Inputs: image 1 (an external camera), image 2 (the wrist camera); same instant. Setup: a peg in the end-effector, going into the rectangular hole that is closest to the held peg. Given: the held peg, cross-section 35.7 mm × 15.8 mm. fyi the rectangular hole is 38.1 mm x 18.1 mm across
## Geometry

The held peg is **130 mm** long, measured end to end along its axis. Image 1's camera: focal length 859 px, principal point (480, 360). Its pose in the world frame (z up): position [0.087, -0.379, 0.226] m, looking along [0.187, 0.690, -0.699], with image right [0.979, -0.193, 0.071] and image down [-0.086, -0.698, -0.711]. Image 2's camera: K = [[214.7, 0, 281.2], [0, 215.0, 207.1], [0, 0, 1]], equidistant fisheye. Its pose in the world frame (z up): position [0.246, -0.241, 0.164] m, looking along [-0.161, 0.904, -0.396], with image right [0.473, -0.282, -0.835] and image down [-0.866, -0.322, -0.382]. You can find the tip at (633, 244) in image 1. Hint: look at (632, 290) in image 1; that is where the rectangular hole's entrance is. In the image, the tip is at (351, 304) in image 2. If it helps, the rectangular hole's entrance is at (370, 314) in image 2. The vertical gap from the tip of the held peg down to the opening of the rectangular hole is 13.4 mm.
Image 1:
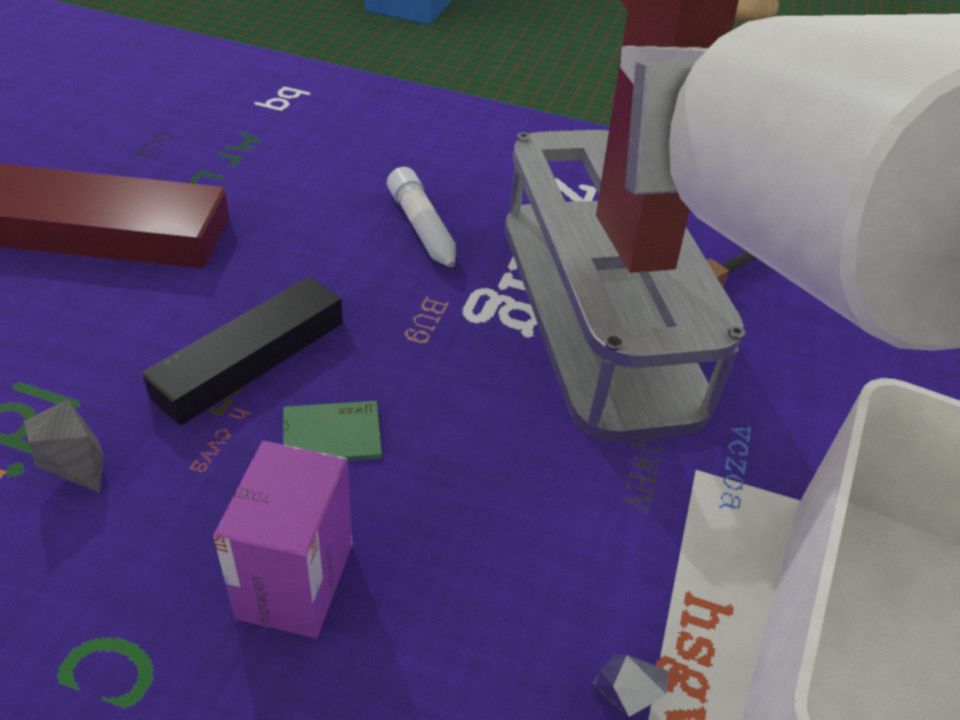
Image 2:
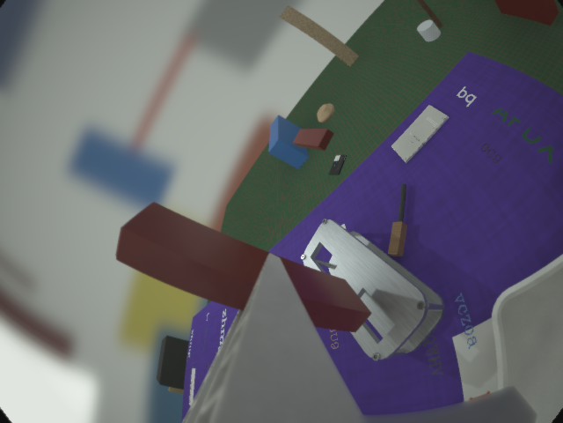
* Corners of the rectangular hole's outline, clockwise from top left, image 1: (591, 257), (639, 254), (677, 326), (624, 330)
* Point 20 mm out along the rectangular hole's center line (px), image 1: (644, 243)
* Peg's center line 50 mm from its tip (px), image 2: (284, 286)
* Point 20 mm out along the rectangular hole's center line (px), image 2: (351, 312)
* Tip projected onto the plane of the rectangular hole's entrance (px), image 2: (364, 306)
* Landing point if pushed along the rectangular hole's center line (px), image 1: (625, 275)
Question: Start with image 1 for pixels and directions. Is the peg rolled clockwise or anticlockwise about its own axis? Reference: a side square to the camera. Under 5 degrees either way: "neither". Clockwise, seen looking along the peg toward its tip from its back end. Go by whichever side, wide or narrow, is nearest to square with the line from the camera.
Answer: Anticlockwise
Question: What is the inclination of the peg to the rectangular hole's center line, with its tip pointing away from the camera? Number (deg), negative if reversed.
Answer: -5
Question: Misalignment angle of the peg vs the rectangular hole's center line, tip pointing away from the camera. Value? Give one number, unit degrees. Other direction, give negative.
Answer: -5
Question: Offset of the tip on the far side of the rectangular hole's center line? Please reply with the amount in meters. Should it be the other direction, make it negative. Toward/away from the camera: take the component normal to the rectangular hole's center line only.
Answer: 0.007
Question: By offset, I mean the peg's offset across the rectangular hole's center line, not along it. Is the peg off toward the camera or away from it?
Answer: away
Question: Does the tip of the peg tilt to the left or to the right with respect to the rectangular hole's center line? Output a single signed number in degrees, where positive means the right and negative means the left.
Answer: 2
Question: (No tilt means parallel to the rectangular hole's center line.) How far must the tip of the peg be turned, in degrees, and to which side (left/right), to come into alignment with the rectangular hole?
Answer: 2 degrees, left
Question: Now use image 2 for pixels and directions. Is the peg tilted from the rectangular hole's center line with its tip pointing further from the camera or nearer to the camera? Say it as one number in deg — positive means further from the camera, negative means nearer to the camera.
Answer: -4
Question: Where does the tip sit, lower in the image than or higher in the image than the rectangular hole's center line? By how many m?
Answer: Higher, 0.005 m
